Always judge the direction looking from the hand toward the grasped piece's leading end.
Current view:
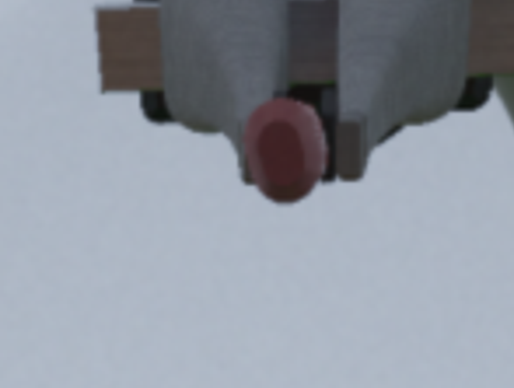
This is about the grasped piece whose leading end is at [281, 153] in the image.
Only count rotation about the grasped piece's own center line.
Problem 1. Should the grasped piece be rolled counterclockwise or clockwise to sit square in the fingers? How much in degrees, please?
16° counterclockwise
